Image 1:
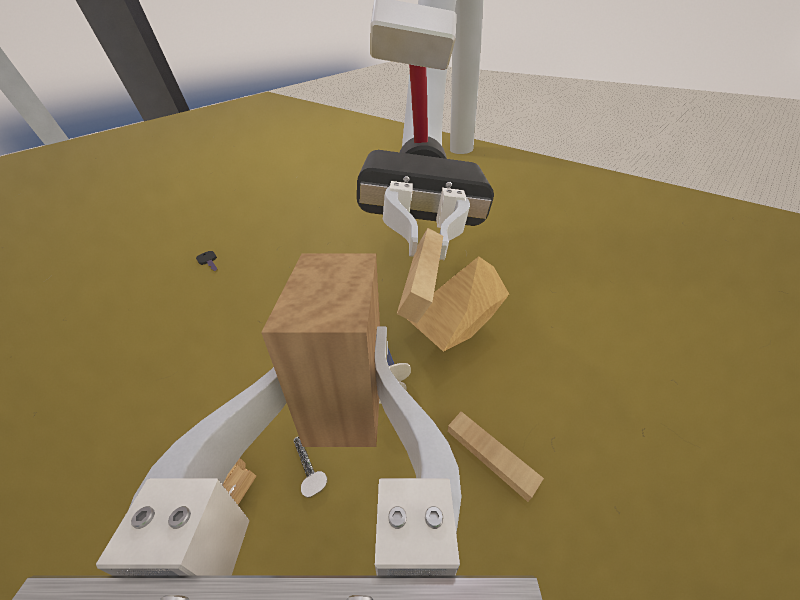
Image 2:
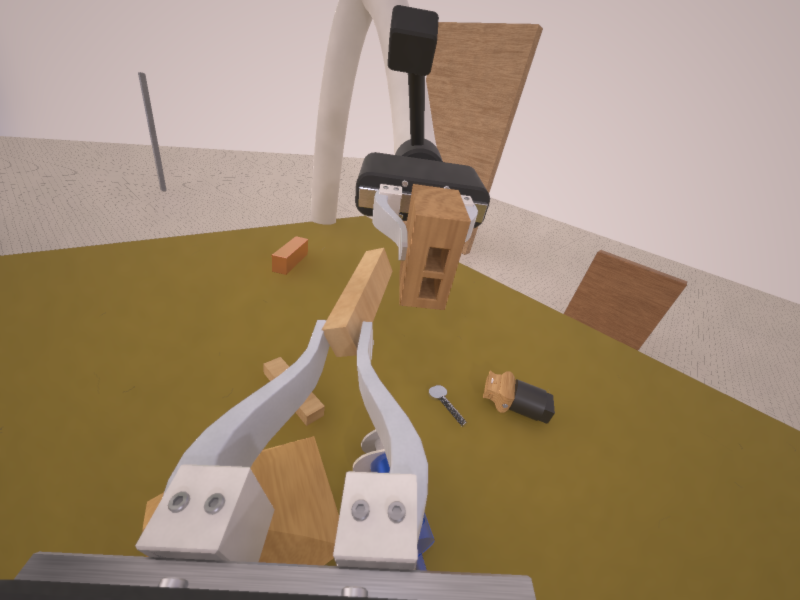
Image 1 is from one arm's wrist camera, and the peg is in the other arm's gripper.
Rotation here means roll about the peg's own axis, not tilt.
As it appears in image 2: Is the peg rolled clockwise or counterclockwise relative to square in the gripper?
counterclockwise
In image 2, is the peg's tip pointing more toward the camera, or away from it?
away
